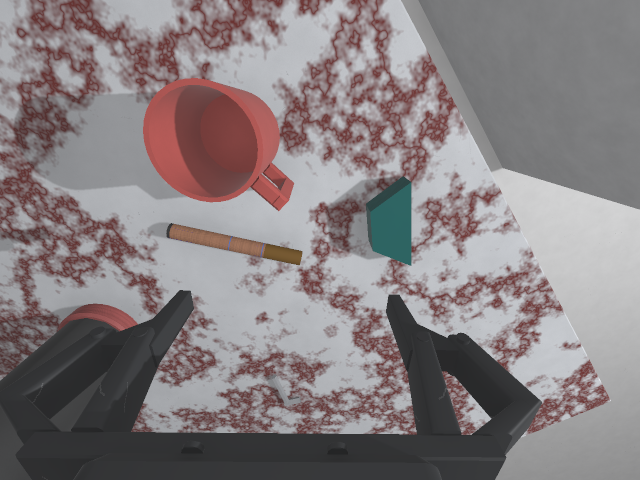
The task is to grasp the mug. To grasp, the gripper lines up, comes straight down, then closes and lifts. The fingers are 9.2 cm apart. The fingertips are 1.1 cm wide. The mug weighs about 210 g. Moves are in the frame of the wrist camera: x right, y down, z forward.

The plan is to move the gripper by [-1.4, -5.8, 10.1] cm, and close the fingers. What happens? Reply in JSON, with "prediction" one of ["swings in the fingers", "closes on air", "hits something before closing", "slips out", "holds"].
{"prediction": "slips out"}
